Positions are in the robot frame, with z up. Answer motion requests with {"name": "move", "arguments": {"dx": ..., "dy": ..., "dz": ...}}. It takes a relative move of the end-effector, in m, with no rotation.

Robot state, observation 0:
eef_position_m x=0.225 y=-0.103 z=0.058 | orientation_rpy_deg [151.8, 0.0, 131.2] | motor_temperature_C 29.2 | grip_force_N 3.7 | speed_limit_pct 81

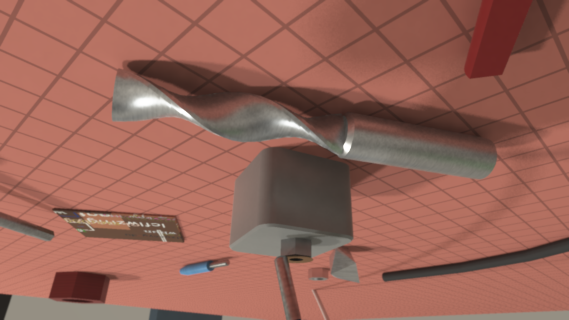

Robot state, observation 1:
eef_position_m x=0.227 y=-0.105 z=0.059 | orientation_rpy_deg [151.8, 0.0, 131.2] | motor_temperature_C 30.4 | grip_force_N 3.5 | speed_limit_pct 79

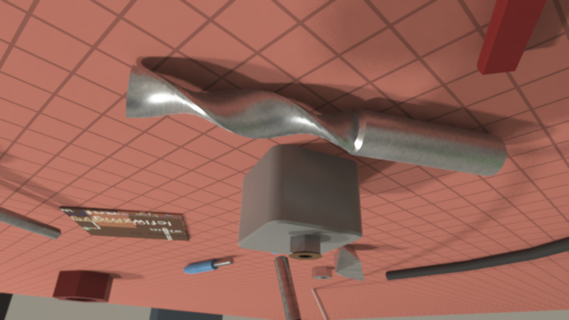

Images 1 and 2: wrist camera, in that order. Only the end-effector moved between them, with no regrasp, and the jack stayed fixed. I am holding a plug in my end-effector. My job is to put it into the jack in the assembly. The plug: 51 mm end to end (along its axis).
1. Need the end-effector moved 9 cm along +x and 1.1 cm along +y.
{"name": "move", "arguments": {"dx": 0.090, "dy": 0.011, "dz": 0.000}}
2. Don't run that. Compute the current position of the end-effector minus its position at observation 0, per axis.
x=0.002 y=-0.002 z=0.001
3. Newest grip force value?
3.5 N
